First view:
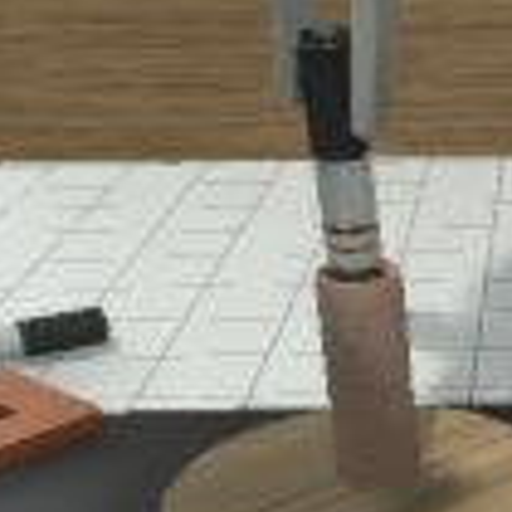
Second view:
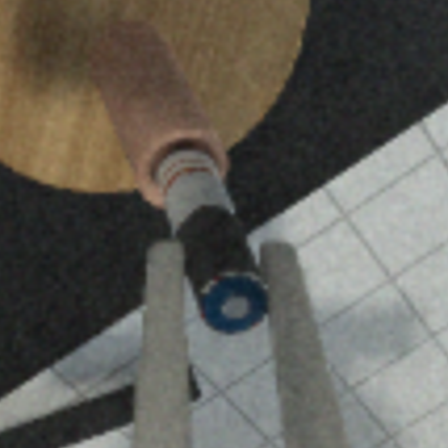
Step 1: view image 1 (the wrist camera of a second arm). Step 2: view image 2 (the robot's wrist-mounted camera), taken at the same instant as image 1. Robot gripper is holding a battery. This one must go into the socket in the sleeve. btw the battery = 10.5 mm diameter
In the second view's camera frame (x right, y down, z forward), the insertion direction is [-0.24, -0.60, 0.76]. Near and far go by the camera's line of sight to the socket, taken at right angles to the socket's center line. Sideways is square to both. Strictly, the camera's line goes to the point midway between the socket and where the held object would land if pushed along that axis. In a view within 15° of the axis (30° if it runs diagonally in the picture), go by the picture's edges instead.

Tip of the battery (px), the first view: (355, 258)
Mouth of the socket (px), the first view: (357, 271)
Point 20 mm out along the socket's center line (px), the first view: (347, 169)
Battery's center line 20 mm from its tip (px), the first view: (342, 162)
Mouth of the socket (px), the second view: (182, 170)
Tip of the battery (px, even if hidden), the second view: (186, 177)
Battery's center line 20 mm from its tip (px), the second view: (206, 228)
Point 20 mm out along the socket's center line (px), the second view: (213, 235)
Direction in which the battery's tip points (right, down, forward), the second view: [-0.15, -0.49, 0.86]
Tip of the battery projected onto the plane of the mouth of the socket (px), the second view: (182, 168)
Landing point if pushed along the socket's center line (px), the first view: (356, 271)
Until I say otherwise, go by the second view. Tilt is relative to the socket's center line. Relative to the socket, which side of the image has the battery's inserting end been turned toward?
Right
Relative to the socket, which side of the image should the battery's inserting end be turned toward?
Left
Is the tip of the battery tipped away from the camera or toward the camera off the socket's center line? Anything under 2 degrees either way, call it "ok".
Away
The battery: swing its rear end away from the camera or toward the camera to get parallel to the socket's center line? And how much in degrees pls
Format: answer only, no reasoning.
10 degrees away
